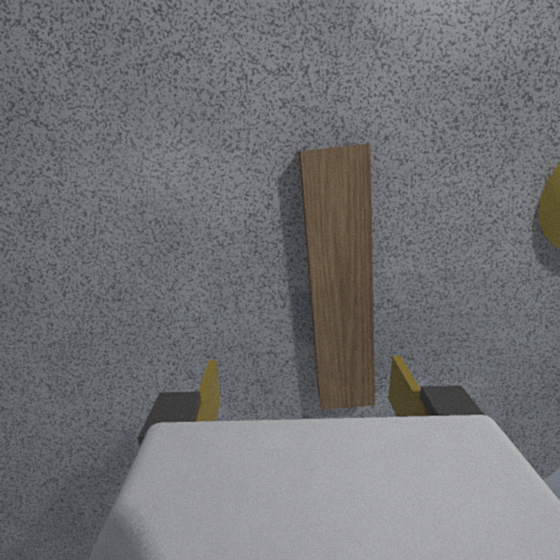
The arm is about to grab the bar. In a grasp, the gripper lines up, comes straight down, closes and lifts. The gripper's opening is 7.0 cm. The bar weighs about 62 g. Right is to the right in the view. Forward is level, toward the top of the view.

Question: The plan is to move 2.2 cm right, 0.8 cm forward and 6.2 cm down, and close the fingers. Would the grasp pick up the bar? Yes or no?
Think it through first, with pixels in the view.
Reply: Open fingertips: (272, 302) and (396, 299)
Their height above the table: 2.4 cm
Way in: clear.
Between the pads: nothing. They close 0.6 cm short of it.
Answer: No
